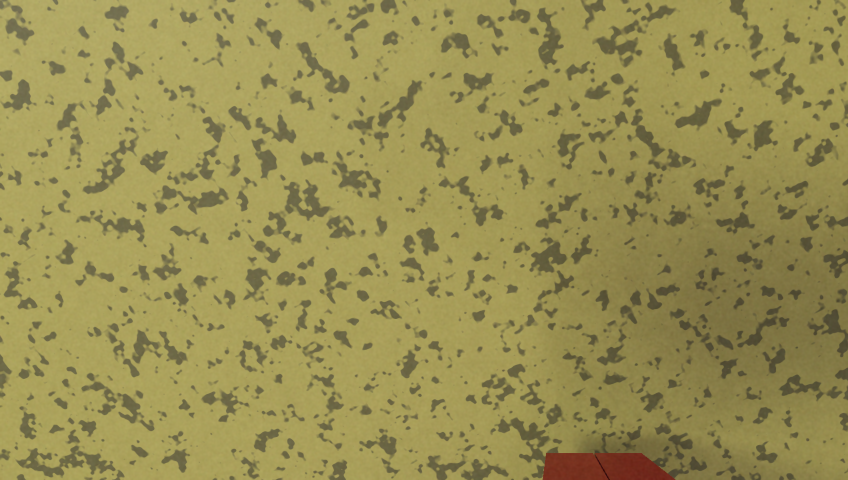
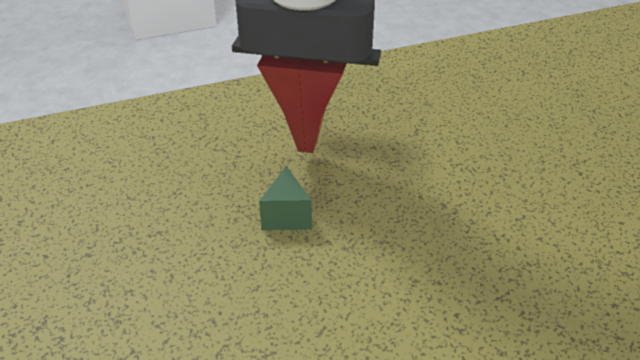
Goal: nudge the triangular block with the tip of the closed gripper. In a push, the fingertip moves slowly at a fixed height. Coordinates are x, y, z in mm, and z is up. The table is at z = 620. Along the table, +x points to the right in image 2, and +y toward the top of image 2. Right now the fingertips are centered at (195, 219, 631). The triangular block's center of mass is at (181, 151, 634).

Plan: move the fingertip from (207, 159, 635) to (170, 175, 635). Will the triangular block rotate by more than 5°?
Yes
